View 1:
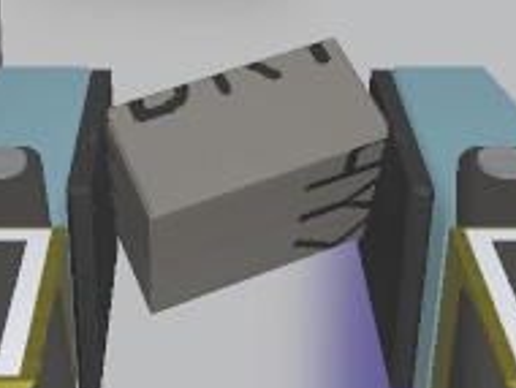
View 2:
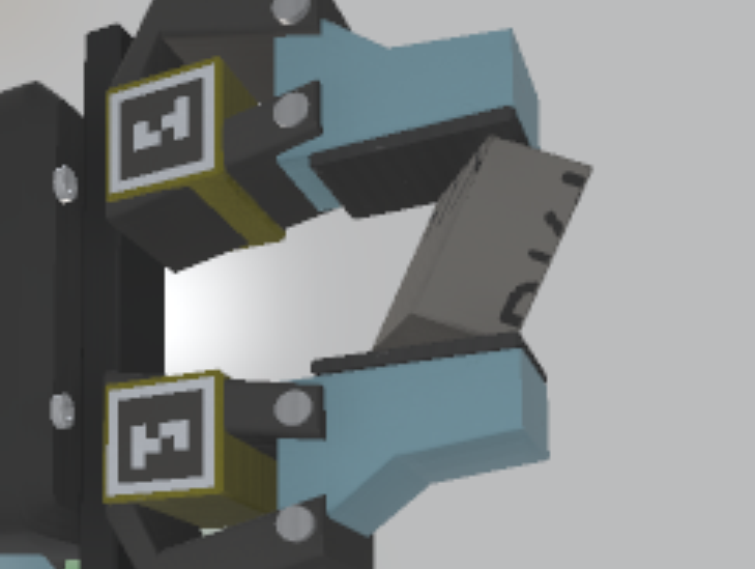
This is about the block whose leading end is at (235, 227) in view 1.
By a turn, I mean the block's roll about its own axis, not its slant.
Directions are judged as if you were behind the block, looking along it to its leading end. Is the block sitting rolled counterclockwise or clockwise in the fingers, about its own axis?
counterclockwise
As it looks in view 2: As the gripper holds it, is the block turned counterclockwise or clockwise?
clockwise
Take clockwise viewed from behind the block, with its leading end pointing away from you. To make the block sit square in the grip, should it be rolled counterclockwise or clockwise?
clockwise
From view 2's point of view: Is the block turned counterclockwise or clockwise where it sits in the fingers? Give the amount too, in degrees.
23° clockwise
